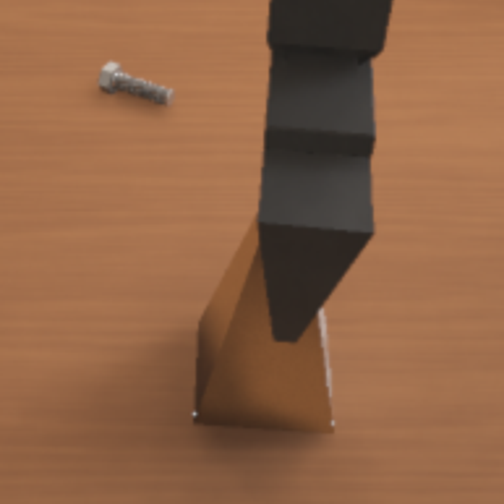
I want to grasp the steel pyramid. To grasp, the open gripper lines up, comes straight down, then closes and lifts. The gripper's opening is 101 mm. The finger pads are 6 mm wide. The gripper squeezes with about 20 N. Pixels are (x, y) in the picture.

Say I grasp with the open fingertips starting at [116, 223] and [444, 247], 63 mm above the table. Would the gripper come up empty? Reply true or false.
false
